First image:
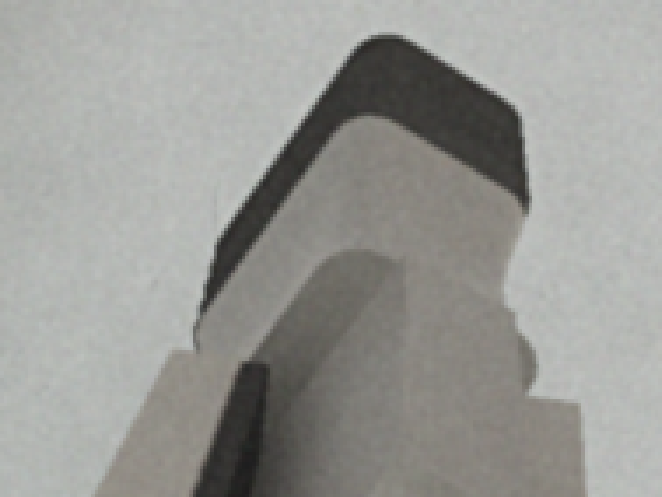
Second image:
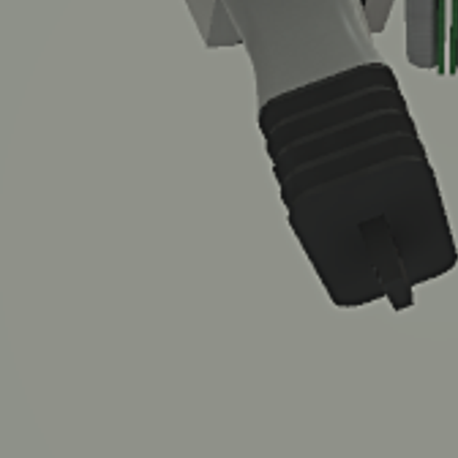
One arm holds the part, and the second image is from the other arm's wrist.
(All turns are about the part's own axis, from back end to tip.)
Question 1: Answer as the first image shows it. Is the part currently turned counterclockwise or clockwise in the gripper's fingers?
Clockwise
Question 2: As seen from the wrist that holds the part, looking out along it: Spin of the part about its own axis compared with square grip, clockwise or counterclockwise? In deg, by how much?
27° clockwise
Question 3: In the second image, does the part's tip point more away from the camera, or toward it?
Toward
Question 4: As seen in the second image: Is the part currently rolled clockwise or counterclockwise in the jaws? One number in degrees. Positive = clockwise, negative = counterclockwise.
-27
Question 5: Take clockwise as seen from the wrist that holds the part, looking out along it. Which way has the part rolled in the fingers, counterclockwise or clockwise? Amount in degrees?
27° clockwise
